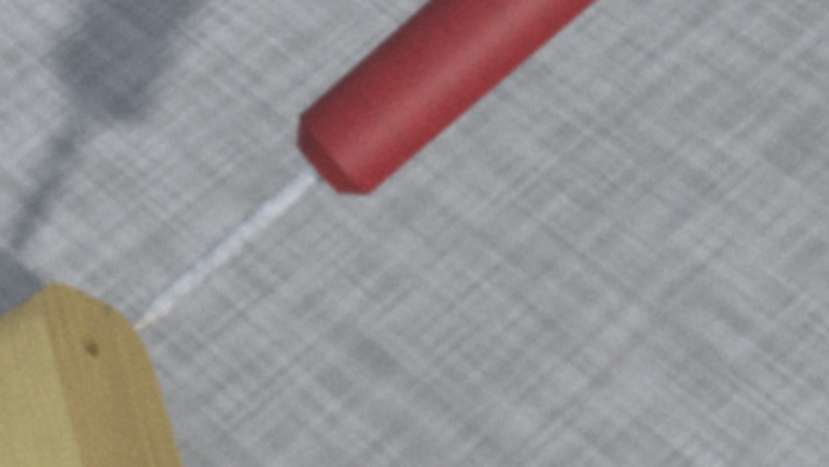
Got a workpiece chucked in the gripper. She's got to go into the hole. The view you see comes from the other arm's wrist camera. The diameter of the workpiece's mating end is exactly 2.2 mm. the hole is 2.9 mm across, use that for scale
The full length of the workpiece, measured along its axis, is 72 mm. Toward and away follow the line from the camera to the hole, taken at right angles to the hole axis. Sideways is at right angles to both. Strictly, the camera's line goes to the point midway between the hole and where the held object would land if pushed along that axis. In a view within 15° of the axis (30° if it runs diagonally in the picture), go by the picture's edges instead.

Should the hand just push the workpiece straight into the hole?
No. Tilt the workpiece's back end 8.0° down in the image and 14.4° closer to the camera, pivoting on its leading end. Move the workpiece 1.2 mm up in the image and 2.8 mm closer to the camera. Then push it straight in.
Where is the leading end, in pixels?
(134, 329)
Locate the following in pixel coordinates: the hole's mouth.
(89, 344)
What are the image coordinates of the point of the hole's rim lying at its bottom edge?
(97, 356)
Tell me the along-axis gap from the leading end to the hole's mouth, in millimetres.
3.7 mm
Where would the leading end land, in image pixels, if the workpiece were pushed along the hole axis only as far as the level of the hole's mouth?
(106, 347)
